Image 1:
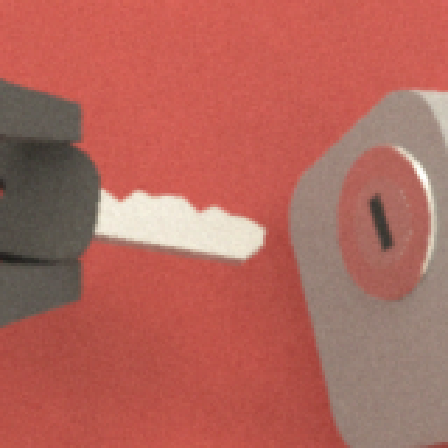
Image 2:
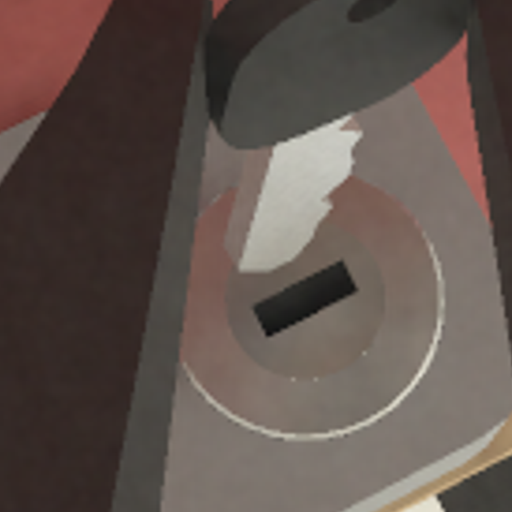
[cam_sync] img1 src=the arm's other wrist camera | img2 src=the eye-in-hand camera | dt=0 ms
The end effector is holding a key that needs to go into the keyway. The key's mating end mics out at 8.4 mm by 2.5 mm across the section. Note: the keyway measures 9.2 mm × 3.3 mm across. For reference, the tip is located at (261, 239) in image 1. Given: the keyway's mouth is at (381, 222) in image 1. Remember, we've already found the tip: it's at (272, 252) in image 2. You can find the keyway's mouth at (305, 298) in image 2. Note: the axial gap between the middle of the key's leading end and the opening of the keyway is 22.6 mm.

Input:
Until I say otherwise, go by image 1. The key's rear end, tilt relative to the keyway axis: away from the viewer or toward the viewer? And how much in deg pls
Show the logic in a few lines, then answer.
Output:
If it were straight, the key would be seen about 58° from end-on
It's seen about 73° from end-on
Its rear end leans 73 - 58 = 15° away from the viewer, so its tip points toward the viewer
Answer: away, 15 deg

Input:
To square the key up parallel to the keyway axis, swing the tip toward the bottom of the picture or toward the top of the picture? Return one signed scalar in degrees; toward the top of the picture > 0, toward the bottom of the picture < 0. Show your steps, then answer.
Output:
Tip at (261, 239)
30 mm back along its center line: (59, 204)
If it were straight, that would be at (67, 244)
The difference has a component of 40.6 px toward the top of the picture
At about 7.29 px/mm, that's 40.6 / 7.29 = 5.6 mm
Its rear end leans asin(5.6 / 30) = 11° that way, so its tip points toward the bottom of the picture
Answer: 11

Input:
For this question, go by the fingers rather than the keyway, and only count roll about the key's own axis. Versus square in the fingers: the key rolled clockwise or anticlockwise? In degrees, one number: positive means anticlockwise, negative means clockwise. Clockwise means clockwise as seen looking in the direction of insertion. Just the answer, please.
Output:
29
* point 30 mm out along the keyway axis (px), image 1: (217, 226)
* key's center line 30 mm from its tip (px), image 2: (334, 61)
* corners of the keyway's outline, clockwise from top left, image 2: (251, 306), (342, 259), (358, 291), (267, 338)
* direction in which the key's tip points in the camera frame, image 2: [-0.16, 0.50, 0.85]
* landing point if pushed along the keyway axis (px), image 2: (281, 297)
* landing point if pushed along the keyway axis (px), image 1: (380, 236)
